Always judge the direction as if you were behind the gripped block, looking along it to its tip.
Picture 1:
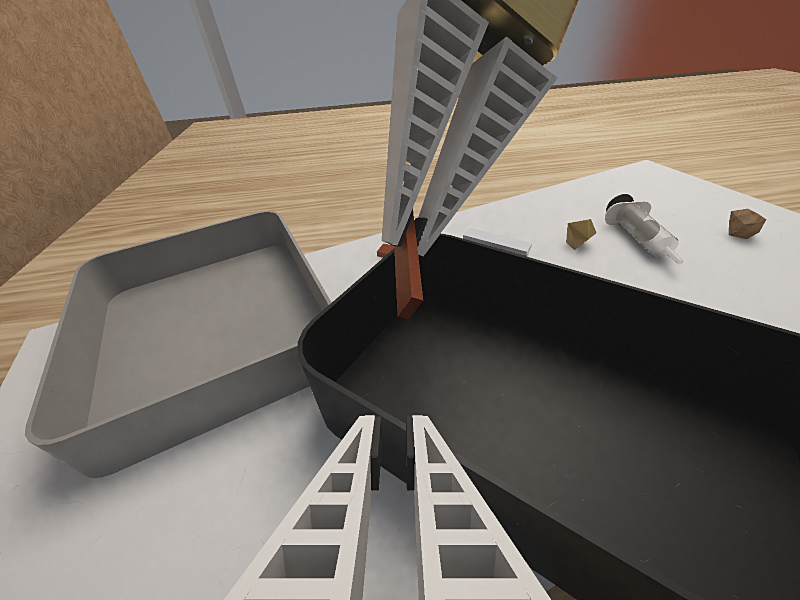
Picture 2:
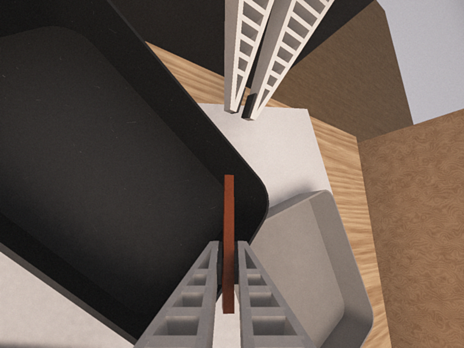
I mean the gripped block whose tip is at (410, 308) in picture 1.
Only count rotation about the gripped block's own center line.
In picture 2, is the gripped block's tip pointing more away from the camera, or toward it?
away
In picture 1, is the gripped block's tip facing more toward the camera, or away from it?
toward
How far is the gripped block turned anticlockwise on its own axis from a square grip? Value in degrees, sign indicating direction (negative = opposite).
-5
